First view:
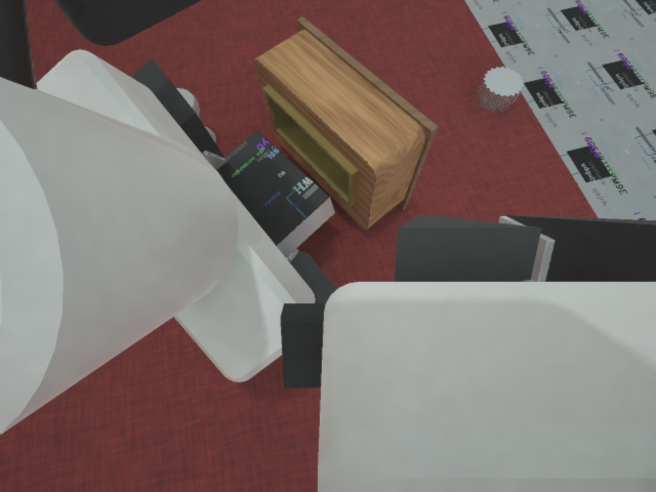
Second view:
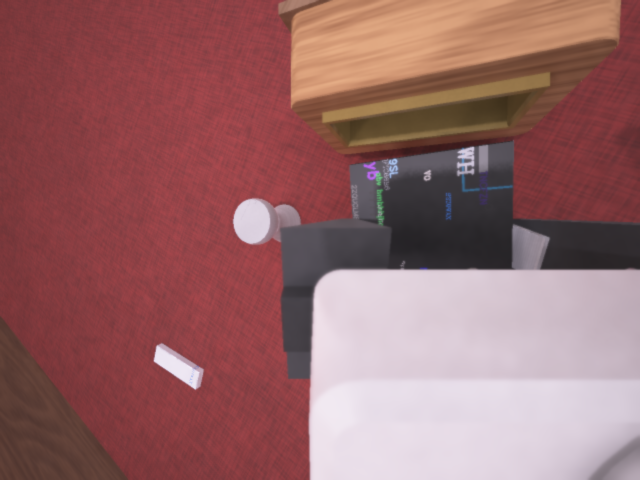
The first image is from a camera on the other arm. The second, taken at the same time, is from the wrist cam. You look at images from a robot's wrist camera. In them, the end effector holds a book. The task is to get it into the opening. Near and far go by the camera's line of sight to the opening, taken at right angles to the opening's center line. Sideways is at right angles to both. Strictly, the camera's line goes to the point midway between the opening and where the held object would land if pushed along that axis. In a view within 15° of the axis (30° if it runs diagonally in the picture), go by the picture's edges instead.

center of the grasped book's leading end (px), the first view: x=296, y=171
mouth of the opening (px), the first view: x=307, y=149
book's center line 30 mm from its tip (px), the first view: x=257, y=206
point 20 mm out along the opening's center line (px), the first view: x=279, y=169
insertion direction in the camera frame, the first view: [0.76, -0.61, 0.21]
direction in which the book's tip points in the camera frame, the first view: [0.72, -0.68, 0.11]
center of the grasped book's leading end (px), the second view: x=422, y=157
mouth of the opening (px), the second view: x=419, y=125
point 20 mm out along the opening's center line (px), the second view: x=418, y=174
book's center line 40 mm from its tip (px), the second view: x=425, y=245
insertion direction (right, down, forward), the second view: [0.01, -1.00, -0.03]
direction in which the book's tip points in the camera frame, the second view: [-0.08, -0.99, -0.12]
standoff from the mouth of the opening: 11 mm
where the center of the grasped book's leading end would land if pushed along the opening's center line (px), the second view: x=423, y=133
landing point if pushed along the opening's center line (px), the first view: x=310, y=161
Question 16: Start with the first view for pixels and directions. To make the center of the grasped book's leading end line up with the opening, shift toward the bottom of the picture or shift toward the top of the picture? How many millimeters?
up, 6 mm
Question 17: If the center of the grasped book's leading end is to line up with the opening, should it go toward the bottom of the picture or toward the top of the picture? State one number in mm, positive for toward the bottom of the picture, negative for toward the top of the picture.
-6
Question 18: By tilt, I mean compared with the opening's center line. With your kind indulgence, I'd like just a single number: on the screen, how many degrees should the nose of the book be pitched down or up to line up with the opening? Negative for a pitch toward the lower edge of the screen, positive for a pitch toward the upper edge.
-6°
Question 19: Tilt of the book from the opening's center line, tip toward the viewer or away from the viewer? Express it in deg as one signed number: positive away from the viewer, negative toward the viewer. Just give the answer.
-4
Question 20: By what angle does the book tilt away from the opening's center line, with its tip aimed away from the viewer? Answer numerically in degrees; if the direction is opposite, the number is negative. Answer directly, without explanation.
-4
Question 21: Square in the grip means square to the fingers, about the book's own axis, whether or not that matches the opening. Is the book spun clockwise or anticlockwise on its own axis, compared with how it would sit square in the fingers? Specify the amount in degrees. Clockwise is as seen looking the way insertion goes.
anticlockwise, 24 degrees
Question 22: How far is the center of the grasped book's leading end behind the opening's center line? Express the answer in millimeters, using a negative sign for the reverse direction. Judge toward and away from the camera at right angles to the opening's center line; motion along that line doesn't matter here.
8
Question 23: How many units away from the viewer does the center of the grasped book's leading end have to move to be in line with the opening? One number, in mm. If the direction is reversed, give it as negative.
-8
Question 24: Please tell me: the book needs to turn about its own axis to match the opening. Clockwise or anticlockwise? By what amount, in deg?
clockwise, 2 degrees
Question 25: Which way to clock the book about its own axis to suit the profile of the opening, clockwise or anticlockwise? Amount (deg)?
clockwise, 2 degrees
